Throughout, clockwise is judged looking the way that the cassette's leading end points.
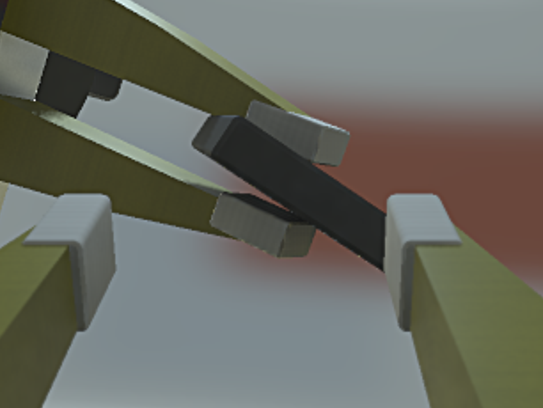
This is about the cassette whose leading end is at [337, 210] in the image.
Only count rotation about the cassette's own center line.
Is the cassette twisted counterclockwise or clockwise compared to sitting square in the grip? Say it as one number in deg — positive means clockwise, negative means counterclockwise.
-15.4
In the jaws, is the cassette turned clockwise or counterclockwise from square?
counterclockwise
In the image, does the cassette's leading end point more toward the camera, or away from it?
toward
